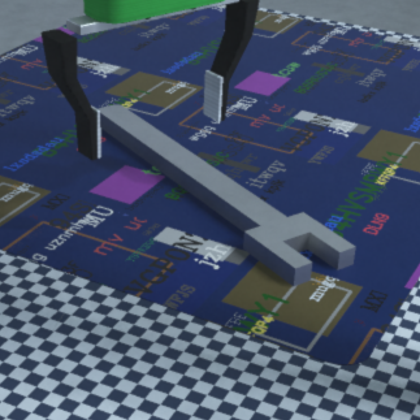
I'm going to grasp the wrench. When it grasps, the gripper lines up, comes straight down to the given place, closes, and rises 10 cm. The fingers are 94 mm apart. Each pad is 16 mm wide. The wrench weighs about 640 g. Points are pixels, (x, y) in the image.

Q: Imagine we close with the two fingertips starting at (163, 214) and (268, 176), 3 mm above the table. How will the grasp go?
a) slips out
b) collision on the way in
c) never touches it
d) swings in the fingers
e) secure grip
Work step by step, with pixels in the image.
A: Way in: clear.
The fingers overlap it by 10 mm from their tips.
Width at the pads: 22 mm
Once gripped, the pads press on it head-on.
Weight: about 640 g
Center of mass: (211, 186), 6 mm horizontally from the middle of where it's gripped
The pads can hold that.
Answer: e
